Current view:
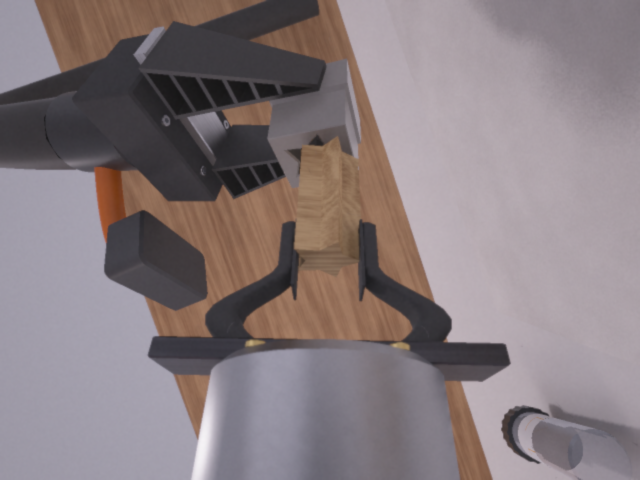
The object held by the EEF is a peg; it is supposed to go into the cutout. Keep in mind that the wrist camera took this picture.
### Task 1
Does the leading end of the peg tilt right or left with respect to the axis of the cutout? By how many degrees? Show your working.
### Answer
Leading end at (327, 158)
30 mm back along its center line: (326, 216)
If it were straight, that would be at (326, 216)
The difference has a component of 0.0 px left
At about 2.72 px/mm, that's 0.0 / 2.72 = 0.0 mm
Its tail end leans asin(0.0 / 30) = 0° that way
=> 0 degrees
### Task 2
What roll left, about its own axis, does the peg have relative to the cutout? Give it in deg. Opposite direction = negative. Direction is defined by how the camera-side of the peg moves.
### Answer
-14
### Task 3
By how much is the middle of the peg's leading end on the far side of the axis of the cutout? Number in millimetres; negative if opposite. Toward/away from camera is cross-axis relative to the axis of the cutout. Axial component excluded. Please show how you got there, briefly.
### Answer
Leading end at (327, 158), cutout at (315, 159)
Gap along the axis ≈ 2.1 mm
Pushed straight in, it lands at (327, 155)
Its miss has a component of 4.9 px to the near side
Scale that way ≈ 1.76 px/mm
Offset = 4.9 / 1.76 = 2.8 mm
=> -2.8
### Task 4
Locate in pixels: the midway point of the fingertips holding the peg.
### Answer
(328, 228)
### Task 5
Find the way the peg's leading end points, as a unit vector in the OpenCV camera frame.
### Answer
[0.02, -0.84, 0.55]
